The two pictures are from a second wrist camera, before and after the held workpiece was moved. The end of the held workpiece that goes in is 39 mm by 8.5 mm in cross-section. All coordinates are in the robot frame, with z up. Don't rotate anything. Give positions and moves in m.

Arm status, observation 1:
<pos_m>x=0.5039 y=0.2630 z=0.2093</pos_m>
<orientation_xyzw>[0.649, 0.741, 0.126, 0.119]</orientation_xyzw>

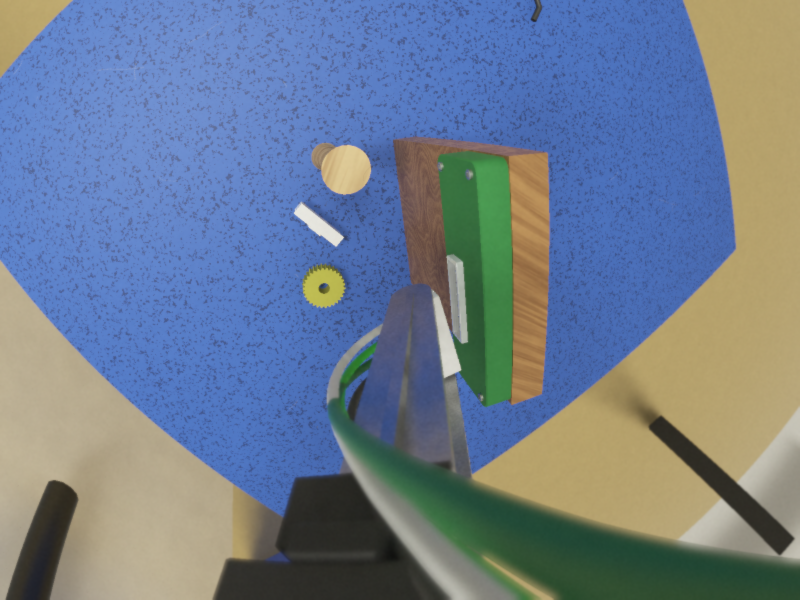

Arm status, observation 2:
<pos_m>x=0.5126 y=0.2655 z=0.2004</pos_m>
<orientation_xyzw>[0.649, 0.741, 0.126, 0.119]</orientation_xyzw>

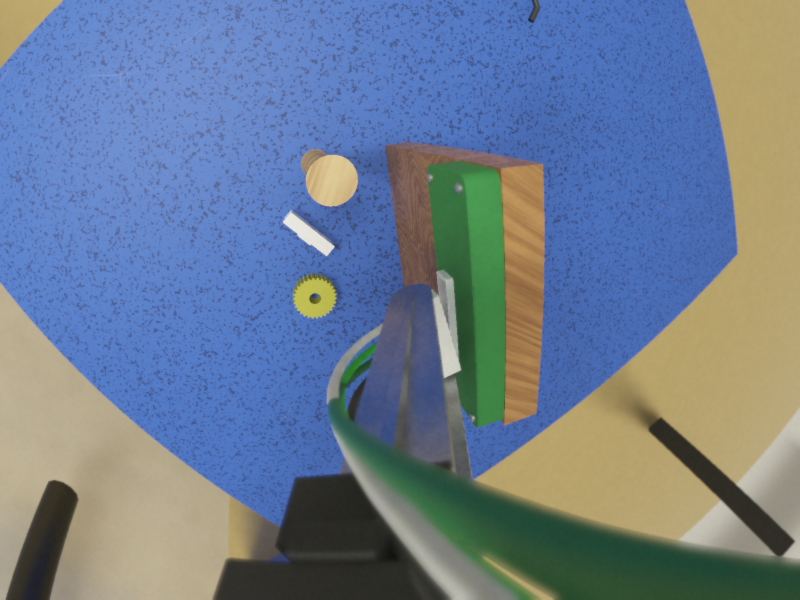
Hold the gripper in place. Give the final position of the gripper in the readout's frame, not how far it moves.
x=0.5126 y=0.2655 z=0.2004
